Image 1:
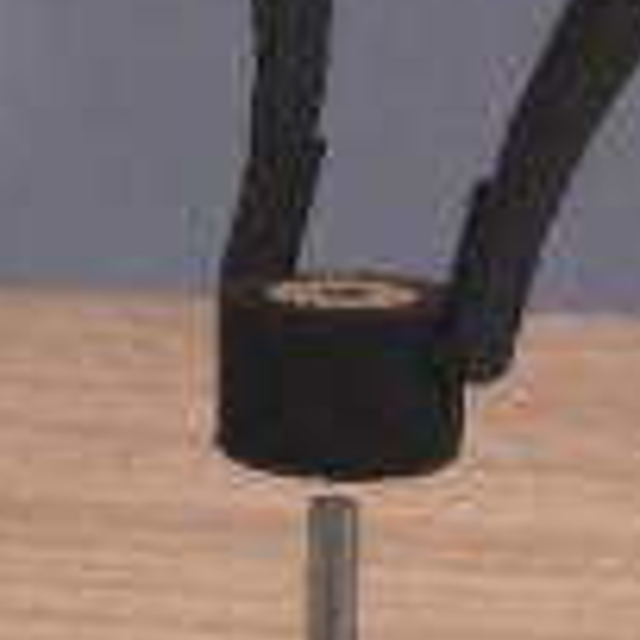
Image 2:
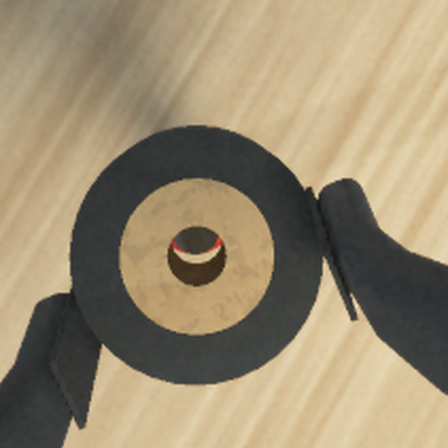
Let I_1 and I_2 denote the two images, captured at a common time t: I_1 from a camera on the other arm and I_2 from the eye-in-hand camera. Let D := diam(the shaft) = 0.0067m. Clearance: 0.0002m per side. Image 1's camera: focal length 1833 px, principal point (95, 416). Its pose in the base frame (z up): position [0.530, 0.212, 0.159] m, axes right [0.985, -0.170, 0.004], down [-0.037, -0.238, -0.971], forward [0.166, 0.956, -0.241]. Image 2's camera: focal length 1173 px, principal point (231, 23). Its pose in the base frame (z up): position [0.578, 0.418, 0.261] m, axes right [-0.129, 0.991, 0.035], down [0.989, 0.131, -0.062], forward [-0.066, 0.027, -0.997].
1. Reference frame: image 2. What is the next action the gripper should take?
It's lined up and straight, so slide it straight on.
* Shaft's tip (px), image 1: (335, 503)
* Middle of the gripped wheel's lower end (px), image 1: (337, 450)
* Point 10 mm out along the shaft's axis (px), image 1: (338, 424)
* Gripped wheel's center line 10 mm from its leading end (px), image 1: (339, 371)
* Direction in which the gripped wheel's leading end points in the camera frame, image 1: [0.00, 0.97, 0.24]
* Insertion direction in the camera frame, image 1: [0.00, 0.97, 0.24]
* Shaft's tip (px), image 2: (195, 230)
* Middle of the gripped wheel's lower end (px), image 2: (196, 236)
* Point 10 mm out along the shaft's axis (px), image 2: (195, 239)
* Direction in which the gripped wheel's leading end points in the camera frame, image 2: [-0.03, 0.06, 1.00]
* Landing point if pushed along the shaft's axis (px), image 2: (196, 231)
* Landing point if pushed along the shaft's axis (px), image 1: (335, 502)
